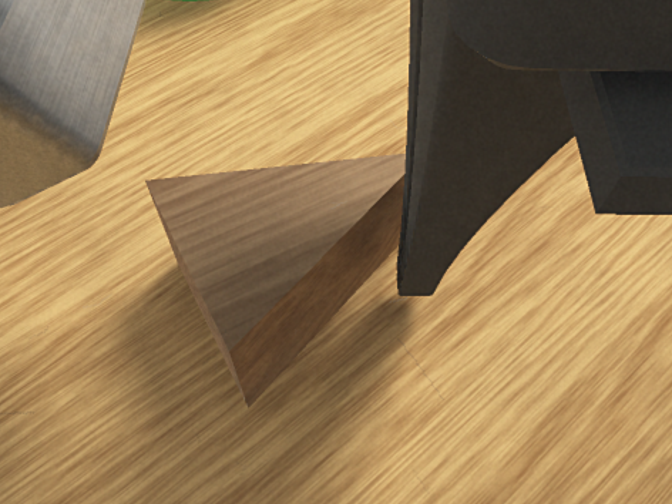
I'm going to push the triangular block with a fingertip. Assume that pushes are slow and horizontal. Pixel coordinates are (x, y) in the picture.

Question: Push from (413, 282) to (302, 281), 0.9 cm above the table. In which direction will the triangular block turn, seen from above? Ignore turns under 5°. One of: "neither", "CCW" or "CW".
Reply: CCW
